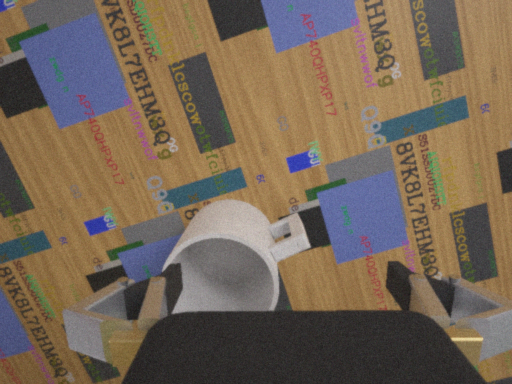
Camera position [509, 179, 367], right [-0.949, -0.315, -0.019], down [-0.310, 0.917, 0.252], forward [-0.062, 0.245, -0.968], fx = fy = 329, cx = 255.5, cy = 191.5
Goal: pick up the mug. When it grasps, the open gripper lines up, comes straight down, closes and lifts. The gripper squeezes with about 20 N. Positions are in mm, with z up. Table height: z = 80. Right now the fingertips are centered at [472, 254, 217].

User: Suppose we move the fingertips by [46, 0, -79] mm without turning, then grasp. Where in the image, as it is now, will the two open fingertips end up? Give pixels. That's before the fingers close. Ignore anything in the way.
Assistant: [147, 204] and [288, 202]

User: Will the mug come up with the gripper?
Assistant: No.
